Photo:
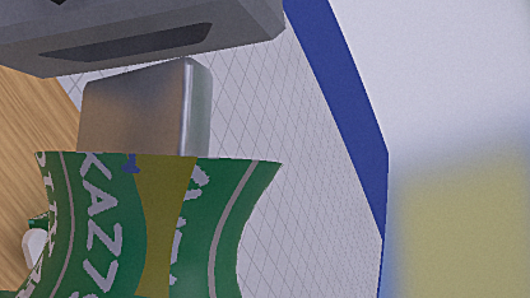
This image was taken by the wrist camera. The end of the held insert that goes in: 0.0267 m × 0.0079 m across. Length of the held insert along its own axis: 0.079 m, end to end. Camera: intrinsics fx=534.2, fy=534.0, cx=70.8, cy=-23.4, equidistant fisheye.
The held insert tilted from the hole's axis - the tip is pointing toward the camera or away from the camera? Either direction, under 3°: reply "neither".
neither

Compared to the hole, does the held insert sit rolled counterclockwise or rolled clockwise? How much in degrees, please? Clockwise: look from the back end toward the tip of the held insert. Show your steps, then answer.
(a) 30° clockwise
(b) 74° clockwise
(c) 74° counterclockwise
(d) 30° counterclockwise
Across its tip, its midline runs from (128,71) to (171,80)
Matched to the hole, that would run from (139,70) to (161,82)
So it's rolled about 30° counterclockwise
Answer: d

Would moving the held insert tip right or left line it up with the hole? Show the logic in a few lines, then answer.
Tip at (150,76), hole at (129,46)
Gap along the axis ≈ 4.8 mm
Pushed straight in, it lands at (149,43)
Its miss has a component of 19.6 px right
Scale that way ≈ 6.87 px/mm
Offset = 19.6 / 6.87 = 2.9 mm
Answer: Left

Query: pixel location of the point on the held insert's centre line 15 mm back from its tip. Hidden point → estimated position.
(140,182)

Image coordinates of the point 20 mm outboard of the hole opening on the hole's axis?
(133,184)

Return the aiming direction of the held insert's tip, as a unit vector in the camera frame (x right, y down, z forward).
[0.12, -0.92, 0.38]
